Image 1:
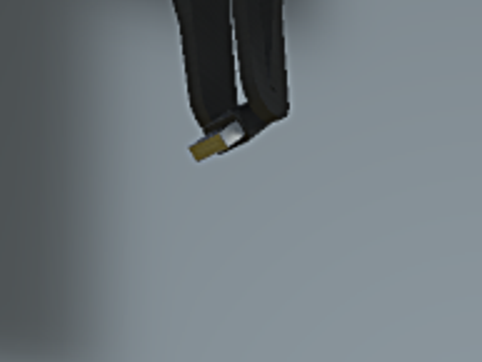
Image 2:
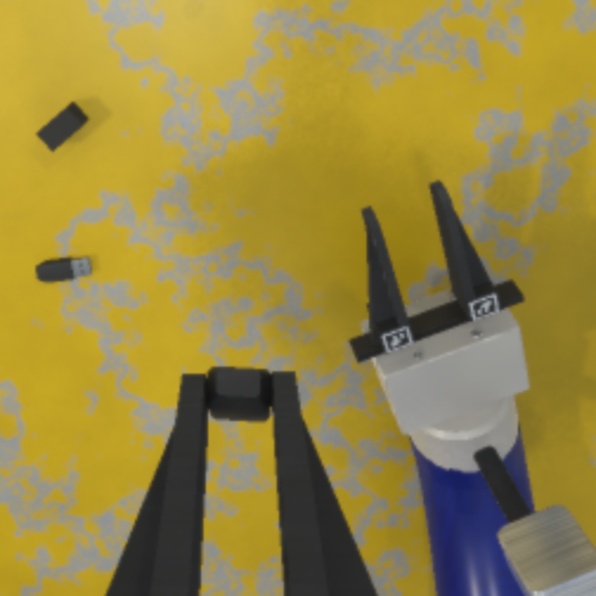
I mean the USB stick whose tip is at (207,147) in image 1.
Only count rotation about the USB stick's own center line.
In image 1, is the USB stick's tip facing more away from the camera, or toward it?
Toward
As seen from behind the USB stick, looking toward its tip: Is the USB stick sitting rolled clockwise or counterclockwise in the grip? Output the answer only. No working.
Clockwise
